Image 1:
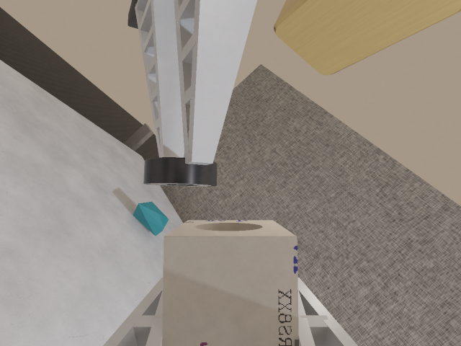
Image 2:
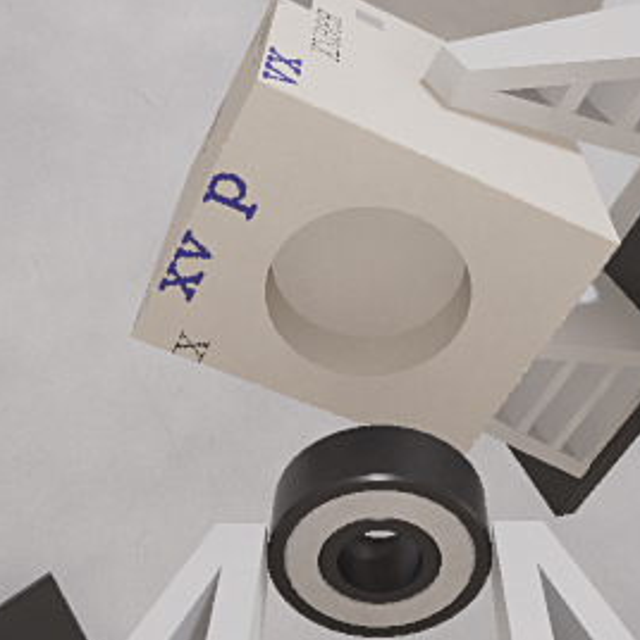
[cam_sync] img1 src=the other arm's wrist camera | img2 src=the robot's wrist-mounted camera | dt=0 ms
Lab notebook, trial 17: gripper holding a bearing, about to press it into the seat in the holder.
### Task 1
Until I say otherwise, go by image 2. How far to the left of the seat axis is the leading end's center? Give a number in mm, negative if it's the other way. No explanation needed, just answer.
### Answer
-1
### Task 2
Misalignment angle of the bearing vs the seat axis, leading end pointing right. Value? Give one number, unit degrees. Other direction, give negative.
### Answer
0.4
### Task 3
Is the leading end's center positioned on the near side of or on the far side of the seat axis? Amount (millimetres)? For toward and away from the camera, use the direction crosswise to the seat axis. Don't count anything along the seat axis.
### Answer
Far side, 15 mm
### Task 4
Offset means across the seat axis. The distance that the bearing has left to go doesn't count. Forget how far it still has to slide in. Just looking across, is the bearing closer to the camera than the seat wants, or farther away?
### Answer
farther away
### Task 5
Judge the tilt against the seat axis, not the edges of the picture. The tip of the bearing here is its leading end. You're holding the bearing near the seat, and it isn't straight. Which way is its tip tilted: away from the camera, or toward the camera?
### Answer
away
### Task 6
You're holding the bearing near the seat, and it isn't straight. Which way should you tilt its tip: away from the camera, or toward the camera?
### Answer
toward
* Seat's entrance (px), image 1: (228, 226)
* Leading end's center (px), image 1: (180, 184)
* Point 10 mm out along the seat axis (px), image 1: (228, 191)
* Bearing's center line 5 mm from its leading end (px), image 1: (181, 166)
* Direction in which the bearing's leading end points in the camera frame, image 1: [-0.02, 1.00, -0.08]
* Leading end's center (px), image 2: (379, 507)
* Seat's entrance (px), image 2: (368, 295)
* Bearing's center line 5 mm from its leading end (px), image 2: (379, 551)
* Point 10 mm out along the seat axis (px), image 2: (368, 364)
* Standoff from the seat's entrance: 12 mm
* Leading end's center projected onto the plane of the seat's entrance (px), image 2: (378, 415)
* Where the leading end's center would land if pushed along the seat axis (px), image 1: (180, 229)
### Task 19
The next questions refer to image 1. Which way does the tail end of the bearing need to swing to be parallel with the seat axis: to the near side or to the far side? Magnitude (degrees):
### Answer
Near side, 1.0°
